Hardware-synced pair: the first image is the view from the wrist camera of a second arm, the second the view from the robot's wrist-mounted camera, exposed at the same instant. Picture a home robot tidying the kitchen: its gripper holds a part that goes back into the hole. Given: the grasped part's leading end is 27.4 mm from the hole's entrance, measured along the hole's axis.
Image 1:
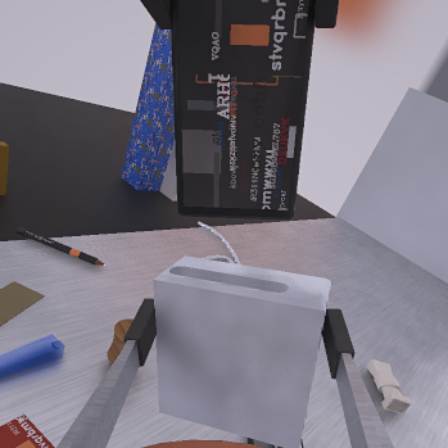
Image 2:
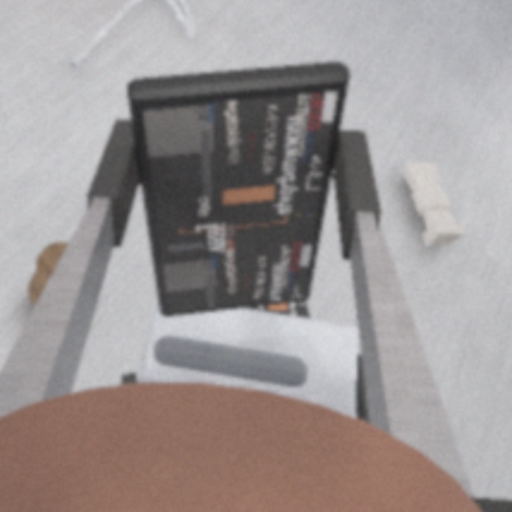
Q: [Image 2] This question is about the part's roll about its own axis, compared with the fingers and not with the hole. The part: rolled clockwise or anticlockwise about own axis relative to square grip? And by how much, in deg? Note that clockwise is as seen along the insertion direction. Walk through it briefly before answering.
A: Across its leading end, its midline runs from [164, 310] to [304, 294]
Square in the fingers, that would run from [164, 298] to [306, 306]
So it's rolled about 11° anticlockwise
=> 11° anticlockwise

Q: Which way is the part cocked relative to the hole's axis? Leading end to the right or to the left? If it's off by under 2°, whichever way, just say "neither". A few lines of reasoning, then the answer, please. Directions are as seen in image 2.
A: Leading end at [235, 302]
50 mm back along its center line: [236, 223]
If it were straight, that would be at [239, 221]
The difference has a component of 2.8 px to the left
At about 3.27 px/mm, that's 2.8 / 3.27 = 0.9 mm
Its rear end leans asin(0.9 / 50) = 1° that way, so its leading end points to the right
=> neither

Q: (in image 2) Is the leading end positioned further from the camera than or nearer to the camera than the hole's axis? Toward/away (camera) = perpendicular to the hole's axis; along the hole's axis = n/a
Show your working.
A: Image 2: leading end at [235, 302], hole at [230, 360]
Image 1: leading end at [235, 217], hole at [227, 278]
Let g be the gap along the axis, d the offset away from image 2's camera, and s the offset to the right in image 2
s ≈ 0.7 mm
In image 2 it looks 19.8 mm out along the axis: 0.41 g + 0.91 d = 19.8
In image 1 it looks 28.8 mm out along the axis: 0.93 g + 0.37 d - 0.07 s = 28.8
Solving: g = 27.2 mm, d = 9.5 mm
=> Further

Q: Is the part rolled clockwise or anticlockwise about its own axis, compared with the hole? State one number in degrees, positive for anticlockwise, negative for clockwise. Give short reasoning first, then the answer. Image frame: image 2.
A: Across its leading end, its midline runs from [164, 310] to [304, 294]
Matched to the hole, that would run from [165, 291] to [305, 313]
So it's rolled about 16° anticlockwise
=> +16

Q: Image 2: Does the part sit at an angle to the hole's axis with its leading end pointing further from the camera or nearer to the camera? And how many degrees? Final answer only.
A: 1° further
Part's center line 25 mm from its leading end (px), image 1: [237, 160]
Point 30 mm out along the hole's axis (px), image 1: [230, 215]
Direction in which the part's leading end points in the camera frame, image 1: [-0.03, 0.88, 0.47]
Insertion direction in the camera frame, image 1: [-0.05, 0.89, 0.45]
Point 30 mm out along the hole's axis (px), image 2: [232, 322]
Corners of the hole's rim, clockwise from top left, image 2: [157, 333], [309, 358], [306, 389], [150, 362]
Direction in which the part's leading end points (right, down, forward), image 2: [0.00, 0.67, 0.74]
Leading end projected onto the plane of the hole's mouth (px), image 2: [233, 337]
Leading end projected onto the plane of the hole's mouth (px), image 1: [232, 271]

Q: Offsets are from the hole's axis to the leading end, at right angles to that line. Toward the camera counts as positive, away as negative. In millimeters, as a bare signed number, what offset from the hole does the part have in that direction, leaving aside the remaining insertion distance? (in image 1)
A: -9.0

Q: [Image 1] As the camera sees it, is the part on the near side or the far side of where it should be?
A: the far side
